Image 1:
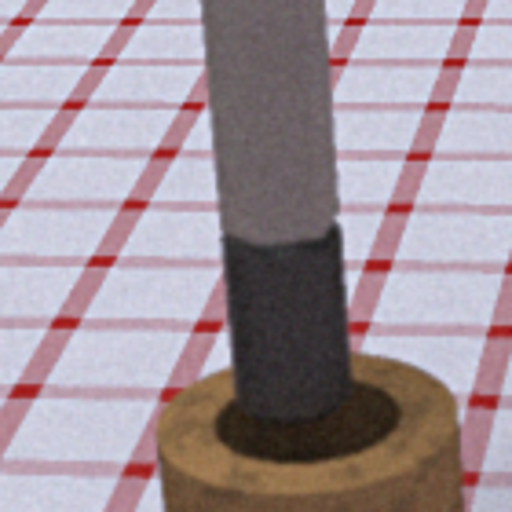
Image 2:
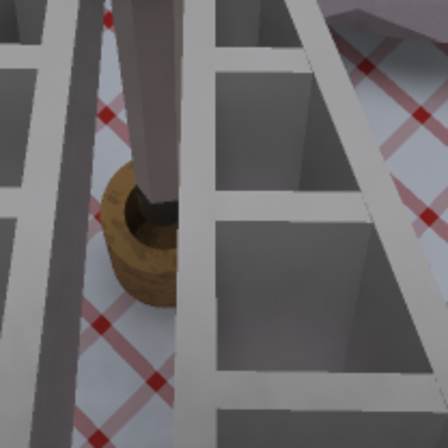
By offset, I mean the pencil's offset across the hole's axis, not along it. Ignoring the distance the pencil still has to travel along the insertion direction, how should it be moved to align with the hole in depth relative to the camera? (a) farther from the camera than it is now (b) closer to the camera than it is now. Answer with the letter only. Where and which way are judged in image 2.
b

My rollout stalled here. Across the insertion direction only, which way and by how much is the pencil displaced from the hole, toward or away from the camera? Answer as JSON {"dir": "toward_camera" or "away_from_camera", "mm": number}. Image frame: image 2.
{"dir": "away_from_camera", "mm": 1.0}

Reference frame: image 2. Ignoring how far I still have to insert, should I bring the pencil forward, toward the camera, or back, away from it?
I should bring it forward.
